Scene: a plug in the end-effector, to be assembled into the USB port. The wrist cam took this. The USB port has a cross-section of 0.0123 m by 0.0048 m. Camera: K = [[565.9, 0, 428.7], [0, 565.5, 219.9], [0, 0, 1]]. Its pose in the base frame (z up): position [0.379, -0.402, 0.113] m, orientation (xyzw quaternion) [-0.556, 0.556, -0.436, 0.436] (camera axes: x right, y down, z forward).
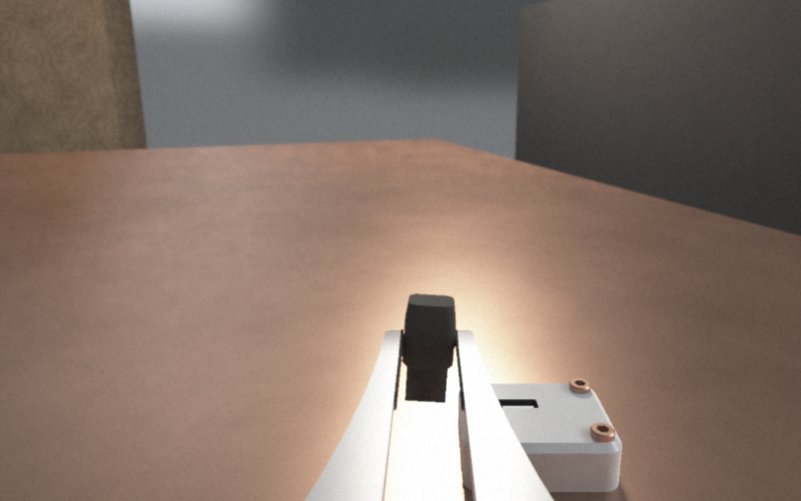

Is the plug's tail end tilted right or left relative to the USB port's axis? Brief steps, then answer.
Tip at (425, 398)
30 mm back along its center line: (431, 302)
If it were straight, that would be at (425, 302)
The difference has a component of 6.5 px right
At about 3.55 px/mm, that's 6.5 / 3.55 = 1.8 mm
Its tail end leans asin(1.8 / 30) = 3° that way, so its tip points left
Answer: right
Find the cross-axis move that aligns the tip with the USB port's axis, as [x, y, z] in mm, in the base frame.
[9.8, -28.9, 0.0]
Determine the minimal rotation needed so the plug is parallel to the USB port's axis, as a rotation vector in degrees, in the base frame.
[-4, 0, 0]
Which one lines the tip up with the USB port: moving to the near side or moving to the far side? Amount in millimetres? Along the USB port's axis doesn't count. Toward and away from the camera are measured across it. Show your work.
Tip at (425, 398), USB port at (517, 403)
Gap along the axis ≈ 7.7 mm
Pushed straight in, it lands at (425, 421)
Its miss has a component of 22.8 px to the near side
Scale that way ≈ 1.86 px/mm
Offset = 22.8 / 1.86 = 12.3 mm
Answer: 12.3 mm to the far side
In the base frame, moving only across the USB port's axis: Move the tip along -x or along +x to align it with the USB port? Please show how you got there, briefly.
Move right ≈ 28.0 mm, along [-0.09, -1.00, 0.00]
Move to the far side ≈ 12.3 mm, along [1.00, -0.09, 0.00]
x: 28.0 × -0.09 + 12.3 × 1.0 = 9.8 mm
Answer: +x
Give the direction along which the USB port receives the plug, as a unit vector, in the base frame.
[0.00, 0.00, -1.00]
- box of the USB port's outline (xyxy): [497, 399, 539, 407]
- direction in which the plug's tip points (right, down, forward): [-0.06, 0.97, 0.23]
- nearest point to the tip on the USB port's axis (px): (518, 381)
